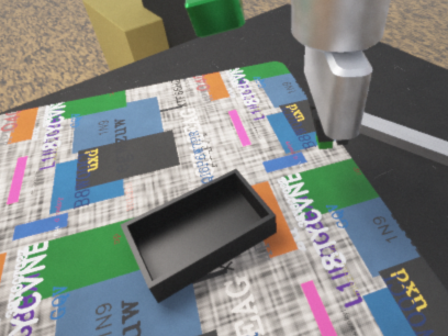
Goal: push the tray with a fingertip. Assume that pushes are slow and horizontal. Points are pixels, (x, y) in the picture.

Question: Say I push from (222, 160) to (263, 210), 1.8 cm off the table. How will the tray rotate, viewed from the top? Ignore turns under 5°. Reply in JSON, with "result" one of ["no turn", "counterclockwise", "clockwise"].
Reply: {"result": "clockwise"}

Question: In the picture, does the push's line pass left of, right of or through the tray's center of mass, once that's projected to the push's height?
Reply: Right of it

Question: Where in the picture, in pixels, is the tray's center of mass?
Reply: (202, 231)

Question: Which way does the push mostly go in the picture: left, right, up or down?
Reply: down
